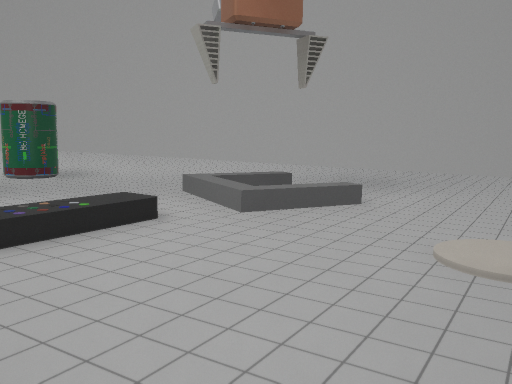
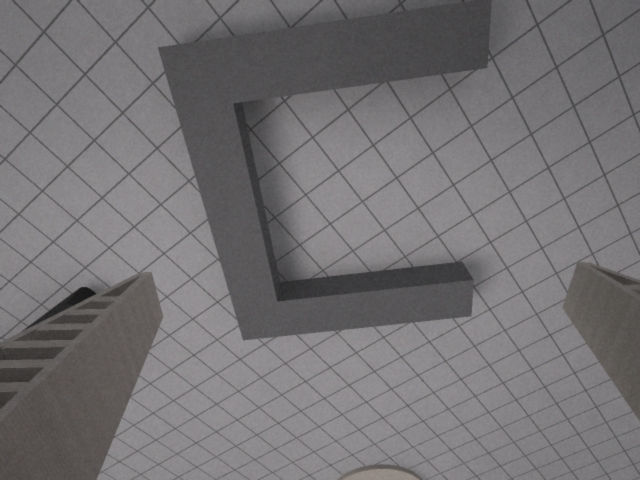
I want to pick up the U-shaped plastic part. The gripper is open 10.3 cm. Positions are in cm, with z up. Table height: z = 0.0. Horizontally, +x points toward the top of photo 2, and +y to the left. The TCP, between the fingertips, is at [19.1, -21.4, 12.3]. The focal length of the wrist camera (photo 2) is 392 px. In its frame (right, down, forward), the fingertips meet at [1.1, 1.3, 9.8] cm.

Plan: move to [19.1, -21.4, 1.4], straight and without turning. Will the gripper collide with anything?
Yes.
